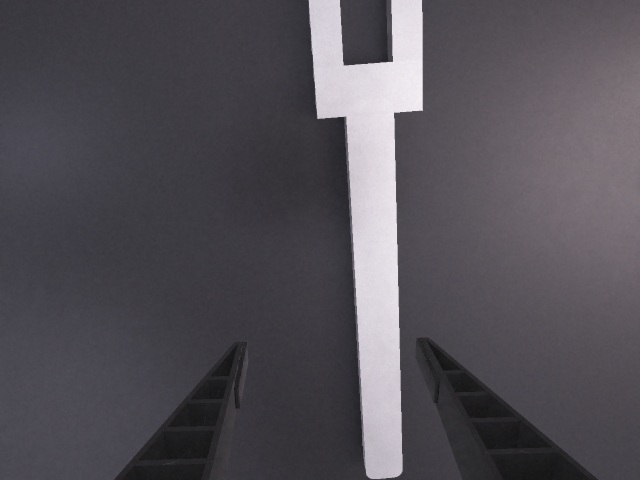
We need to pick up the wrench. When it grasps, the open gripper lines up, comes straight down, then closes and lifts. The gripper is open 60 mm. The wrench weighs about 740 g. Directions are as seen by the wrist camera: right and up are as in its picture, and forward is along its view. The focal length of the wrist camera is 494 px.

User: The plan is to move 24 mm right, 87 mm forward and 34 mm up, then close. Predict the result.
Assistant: It's held firmly, and lifts cleanly.

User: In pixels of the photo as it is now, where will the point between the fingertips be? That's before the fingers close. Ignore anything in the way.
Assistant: (372, 250)

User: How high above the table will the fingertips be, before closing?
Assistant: 6 mm

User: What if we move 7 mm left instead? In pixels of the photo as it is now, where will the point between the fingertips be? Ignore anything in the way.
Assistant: (311, 349)
